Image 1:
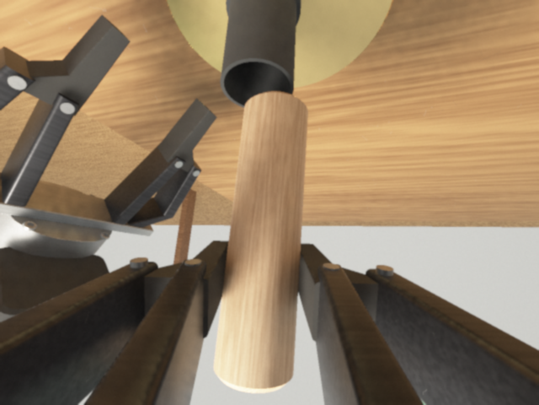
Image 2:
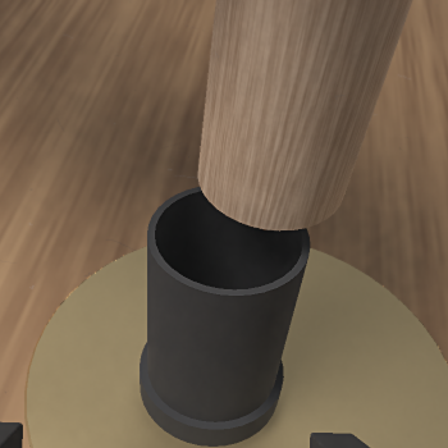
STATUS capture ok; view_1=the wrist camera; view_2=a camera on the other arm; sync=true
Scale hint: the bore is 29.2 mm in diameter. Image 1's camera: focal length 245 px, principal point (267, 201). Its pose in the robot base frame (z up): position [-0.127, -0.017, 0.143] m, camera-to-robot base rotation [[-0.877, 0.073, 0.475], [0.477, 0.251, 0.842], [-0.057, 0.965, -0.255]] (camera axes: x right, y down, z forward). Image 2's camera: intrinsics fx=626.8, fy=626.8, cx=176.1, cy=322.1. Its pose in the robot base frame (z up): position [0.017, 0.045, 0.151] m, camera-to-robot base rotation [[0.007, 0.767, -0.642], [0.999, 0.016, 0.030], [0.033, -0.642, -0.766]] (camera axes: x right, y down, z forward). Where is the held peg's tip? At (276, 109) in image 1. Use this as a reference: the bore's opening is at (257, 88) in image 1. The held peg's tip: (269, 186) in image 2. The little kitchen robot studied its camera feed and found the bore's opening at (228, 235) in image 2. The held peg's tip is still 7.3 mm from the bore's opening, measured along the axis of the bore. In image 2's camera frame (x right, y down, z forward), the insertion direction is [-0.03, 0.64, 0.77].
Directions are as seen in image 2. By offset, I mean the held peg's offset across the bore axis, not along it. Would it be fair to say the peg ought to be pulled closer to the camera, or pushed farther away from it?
pulled
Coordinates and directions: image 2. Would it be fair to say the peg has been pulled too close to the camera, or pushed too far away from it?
pushed
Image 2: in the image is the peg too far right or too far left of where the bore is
too far right
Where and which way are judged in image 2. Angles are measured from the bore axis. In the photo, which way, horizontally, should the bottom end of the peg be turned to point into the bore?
Right
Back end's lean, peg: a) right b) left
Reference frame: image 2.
a
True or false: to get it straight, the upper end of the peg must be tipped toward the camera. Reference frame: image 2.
False
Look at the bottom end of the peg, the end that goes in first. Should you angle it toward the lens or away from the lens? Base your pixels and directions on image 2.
toward
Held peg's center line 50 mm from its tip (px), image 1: (266, 220)
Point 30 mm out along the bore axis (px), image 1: (252, 150)
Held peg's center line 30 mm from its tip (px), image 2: (302, 37)
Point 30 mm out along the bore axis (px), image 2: (246, 95)
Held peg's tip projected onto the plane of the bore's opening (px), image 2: (263, 215)
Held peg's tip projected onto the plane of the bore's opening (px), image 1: (277, 94)
